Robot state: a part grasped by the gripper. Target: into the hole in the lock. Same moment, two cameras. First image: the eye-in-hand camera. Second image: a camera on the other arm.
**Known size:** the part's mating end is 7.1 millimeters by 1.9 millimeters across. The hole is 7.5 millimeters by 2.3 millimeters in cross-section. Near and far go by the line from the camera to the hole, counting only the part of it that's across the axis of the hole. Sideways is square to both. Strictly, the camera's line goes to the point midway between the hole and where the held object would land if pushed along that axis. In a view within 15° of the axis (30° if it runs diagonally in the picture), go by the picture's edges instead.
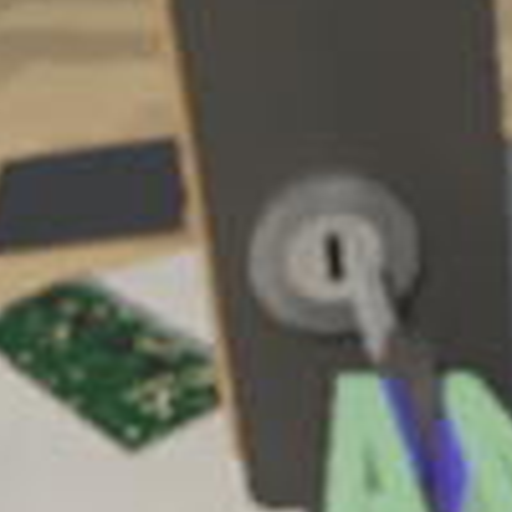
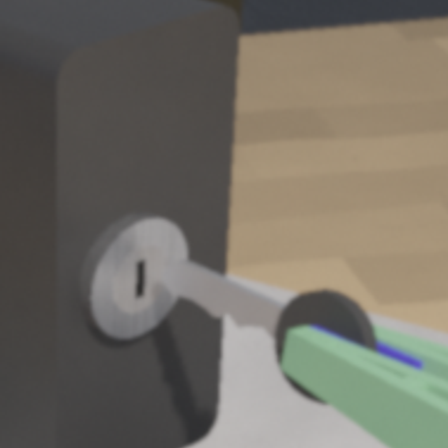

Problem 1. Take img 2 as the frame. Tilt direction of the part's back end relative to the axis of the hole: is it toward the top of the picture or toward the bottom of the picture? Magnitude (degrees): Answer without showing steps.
up, 0.2 deg
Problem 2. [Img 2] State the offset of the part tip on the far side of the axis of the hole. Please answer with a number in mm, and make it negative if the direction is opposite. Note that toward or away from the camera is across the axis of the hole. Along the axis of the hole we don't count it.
0.3
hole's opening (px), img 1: [334, 258]
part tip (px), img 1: [352, 256]
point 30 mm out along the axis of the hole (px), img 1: [372, 377]
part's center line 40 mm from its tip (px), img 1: [411, 428]
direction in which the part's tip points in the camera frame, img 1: [0.02, -0.46, 0.89]
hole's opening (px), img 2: [140, 279]
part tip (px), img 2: [166, 273]
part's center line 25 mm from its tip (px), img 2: [271, 321]
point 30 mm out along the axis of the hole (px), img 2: [264, 338]
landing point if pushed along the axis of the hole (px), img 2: [148, 265]
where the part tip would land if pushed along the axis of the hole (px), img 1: [347, 241]
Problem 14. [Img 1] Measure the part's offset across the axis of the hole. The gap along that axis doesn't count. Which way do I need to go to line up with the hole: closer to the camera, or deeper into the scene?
Deeper into the scene.
